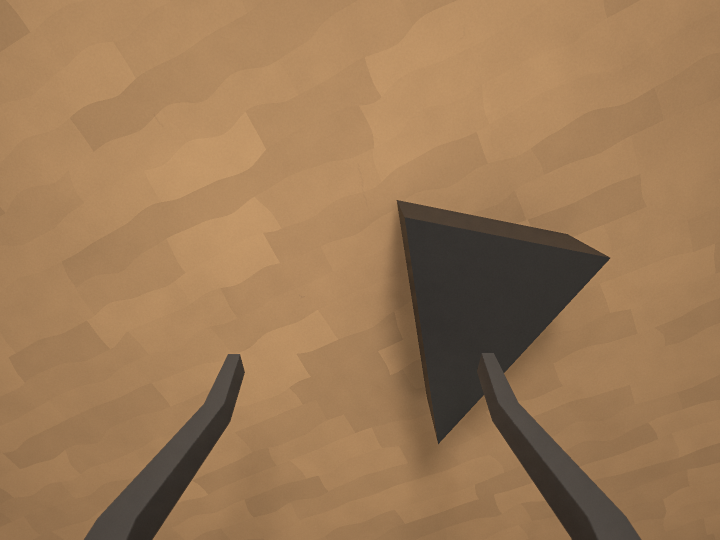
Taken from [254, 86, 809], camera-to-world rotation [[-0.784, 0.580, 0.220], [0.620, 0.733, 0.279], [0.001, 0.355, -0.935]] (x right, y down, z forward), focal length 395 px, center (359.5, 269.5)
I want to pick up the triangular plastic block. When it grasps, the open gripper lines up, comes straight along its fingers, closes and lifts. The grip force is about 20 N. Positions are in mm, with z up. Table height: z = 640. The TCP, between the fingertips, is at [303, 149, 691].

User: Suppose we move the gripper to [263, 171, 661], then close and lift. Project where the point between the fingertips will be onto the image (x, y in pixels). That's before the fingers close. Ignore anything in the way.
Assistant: [469, 305]

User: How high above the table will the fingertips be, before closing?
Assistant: 21 mm

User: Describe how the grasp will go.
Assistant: It's held firmly, and lifts cleanly.

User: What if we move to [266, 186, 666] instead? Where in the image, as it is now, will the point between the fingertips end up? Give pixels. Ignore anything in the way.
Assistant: [485, 340]

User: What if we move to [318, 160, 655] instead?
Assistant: [349, 350]

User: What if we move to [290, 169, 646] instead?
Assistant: [408, 321]

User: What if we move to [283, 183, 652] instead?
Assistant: [439, 340]

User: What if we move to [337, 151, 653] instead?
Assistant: [304, 355]

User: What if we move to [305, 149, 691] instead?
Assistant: [355, 367]

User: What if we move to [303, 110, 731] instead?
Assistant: [253, 348]

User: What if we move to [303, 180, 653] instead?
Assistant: [401, 359]
